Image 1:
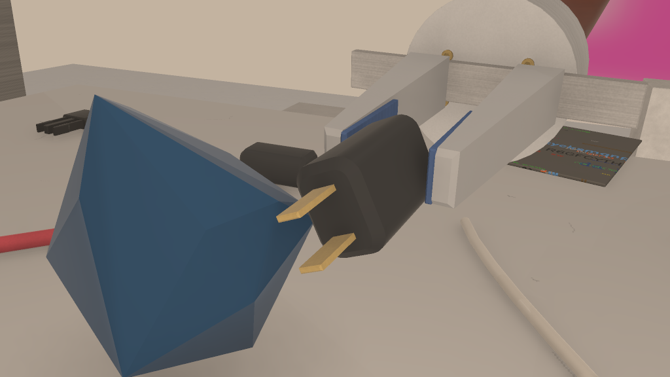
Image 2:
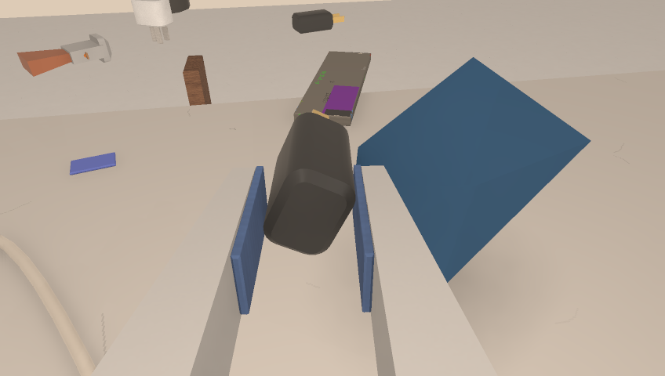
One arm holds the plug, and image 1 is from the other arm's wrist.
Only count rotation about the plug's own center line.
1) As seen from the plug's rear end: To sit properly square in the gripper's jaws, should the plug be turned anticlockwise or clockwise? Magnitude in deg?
Anticlockwise, 26°
